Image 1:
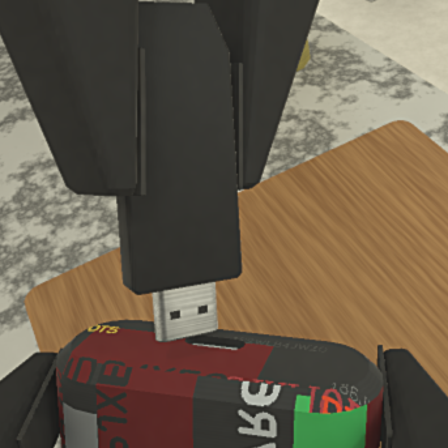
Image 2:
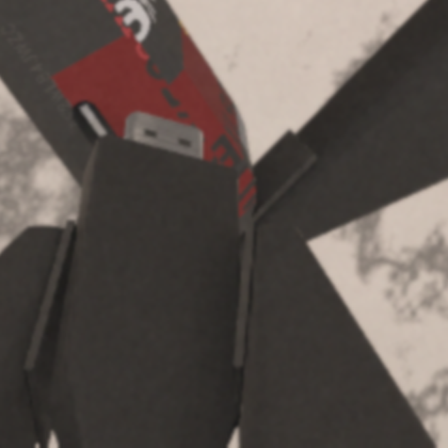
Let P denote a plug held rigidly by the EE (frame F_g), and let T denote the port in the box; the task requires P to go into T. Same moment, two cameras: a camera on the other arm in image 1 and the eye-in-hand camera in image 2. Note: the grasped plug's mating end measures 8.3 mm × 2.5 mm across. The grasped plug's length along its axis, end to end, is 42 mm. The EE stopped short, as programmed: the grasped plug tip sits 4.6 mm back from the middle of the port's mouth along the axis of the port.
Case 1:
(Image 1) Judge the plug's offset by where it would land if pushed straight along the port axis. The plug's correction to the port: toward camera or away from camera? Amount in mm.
Away from camera, 7 mm.

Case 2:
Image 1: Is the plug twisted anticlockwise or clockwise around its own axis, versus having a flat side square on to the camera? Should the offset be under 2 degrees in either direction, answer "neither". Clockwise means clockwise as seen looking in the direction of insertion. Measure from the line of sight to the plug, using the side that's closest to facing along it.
anticlockwise

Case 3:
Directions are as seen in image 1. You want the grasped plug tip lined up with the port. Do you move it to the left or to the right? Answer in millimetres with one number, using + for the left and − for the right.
-4

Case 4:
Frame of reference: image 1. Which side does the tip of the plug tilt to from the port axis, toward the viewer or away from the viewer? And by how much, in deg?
toward, 9 degrees

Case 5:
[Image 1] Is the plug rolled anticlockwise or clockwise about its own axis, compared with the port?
anticlockwise

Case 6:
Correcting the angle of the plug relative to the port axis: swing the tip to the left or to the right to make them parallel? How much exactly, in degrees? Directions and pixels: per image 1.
left, 3 degrees

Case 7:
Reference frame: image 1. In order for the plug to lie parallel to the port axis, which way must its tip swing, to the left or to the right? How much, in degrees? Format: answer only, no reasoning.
left, 3 degrees

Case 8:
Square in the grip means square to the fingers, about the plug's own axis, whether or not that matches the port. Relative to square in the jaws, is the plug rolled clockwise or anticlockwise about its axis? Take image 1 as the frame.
clockwise
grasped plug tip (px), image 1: (187, 334)
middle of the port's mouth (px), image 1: (214, 341)
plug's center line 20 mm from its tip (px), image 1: (177, 182)
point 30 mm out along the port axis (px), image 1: (214, 132)
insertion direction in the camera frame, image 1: [-0.04, 0.97, 0.24]
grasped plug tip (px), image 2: (164, 127)
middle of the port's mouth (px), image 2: (99, 133)
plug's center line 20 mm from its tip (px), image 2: (156, 262)
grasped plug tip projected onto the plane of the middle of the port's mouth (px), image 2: (164, 108)
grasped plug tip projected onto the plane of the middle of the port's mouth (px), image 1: (188, 366)
